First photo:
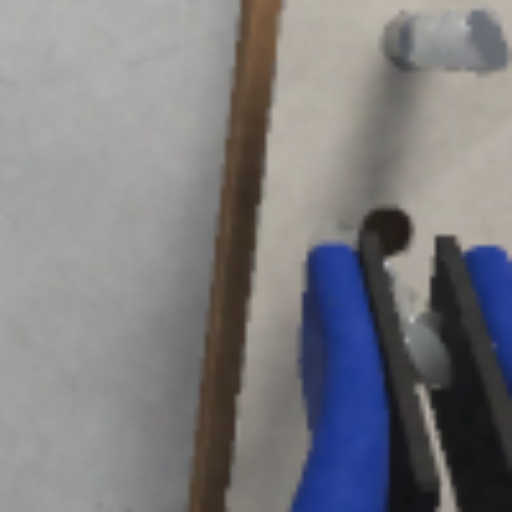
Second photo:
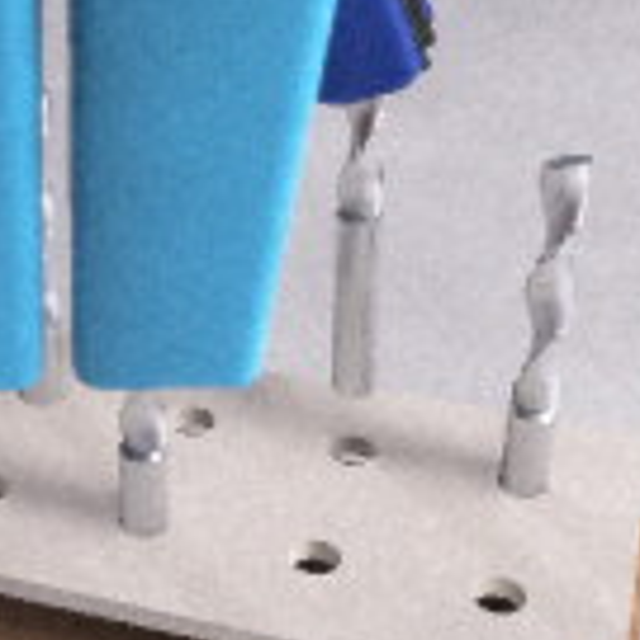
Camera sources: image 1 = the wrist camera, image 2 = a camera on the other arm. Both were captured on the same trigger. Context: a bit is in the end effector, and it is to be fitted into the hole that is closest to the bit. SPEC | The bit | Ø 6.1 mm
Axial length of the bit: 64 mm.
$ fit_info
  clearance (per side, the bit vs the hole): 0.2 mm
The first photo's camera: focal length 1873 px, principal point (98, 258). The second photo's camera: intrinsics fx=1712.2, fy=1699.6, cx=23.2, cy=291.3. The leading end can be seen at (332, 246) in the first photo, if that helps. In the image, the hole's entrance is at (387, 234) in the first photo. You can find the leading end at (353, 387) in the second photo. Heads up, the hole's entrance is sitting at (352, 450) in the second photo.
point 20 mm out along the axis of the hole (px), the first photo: (412, 253)
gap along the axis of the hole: 5 mm

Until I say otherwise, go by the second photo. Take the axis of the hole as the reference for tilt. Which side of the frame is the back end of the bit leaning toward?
Left

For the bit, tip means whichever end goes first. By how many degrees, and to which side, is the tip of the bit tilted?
1.6° to the right
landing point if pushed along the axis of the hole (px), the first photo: (327, 241)

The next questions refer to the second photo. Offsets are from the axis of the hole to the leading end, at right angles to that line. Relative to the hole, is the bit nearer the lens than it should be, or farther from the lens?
Farther

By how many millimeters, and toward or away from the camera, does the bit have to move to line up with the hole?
7 mm toward the camera.
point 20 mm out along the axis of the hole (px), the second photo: (361, 330)
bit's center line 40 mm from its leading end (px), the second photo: (362, 132)
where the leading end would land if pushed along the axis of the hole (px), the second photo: (351, 419)
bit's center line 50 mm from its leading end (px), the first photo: (401, 323)
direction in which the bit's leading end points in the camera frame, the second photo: [0.08, 0.83, 0.55]

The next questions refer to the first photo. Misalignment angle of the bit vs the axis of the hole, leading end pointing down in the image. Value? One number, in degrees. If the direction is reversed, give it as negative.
-1.6

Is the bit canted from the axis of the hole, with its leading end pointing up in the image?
yes

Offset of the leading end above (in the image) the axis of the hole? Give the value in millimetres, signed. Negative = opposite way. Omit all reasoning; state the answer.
-1
